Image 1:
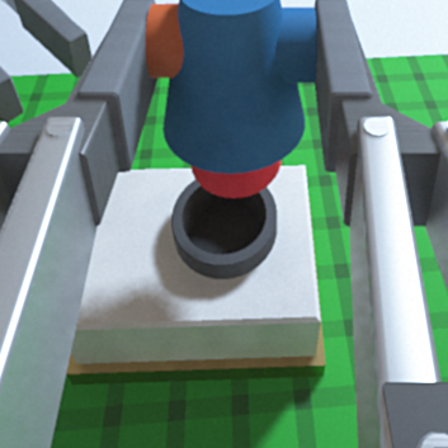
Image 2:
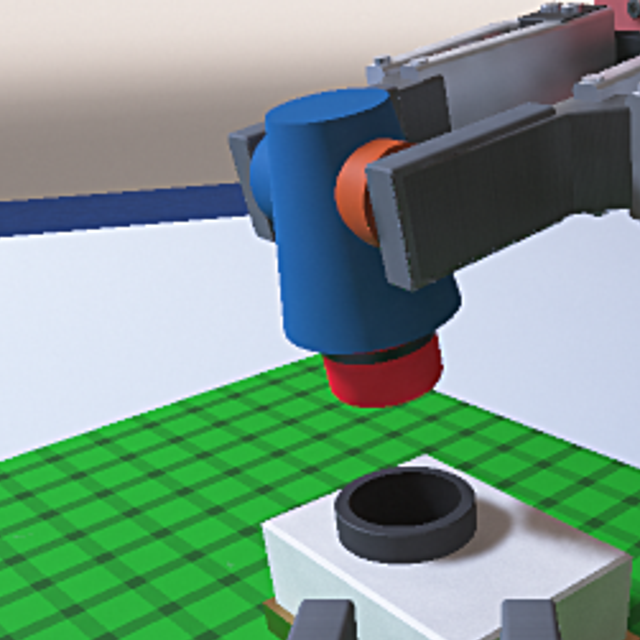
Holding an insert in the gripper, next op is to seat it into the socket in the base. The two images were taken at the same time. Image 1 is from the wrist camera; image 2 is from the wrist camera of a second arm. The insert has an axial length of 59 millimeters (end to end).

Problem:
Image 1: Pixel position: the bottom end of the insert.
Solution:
(236, 163)
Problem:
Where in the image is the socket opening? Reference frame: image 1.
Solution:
(224, 213)
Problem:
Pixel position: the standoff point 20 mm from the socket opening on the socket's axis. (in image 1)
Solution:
(221, 178)
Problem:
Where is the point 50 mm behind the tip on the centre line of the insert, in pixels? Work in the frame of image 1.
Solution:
(230, 21)
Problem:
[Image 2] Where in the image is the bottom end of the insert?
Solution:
(387, 380)
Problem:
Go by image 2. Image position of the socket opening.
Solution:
(405, 498)
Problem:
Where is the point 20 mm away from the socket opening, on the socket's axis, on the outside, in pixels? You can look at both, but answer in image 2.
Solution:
(398, 424)
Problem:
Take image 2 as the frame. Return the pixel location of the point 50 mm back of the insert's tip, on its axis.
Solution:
(338, 155)
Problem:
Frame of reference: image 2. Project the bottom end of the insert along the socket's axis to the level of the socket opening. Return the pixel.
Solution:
(397, 489)
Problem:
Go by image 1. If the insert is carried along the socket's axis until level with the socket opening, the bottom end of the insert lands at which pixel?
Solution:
(239, 217)
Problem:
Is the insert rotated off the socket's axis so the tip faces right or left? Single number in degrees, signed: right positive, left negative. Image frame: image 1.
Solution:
-1
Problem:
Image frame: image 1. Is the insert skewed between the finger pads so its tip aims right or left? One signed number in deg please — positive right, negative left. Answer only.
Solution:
0
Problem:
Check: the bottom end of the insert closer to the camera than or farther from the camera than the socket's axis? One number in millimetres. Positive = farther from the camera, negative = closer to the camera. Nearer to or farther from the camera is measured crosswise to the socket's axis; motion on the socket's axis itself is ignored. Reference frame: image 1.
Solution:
-2.0
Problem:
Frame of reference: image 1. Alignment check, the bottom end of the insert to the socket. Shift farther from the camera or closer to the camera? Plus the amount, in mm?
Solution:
Farther, 2.0 mm
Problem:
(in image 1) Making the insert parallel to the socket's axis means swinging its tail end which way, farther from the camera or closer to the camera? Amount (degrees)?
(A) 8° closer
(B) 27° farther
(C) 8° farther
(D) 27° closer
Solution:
A
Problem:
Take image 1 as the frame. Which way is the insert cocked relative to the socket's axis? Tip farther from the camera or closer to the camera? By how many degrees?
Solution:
Closer, 8°
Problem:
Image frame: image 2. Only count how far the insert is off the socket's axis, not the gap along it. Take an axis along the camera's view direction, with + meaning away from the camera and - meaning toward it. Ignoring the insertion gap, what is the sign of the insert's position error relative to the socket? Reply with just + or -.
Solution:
+
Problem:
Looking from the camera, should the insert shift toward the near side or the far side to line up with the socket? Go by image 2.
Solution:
Near side
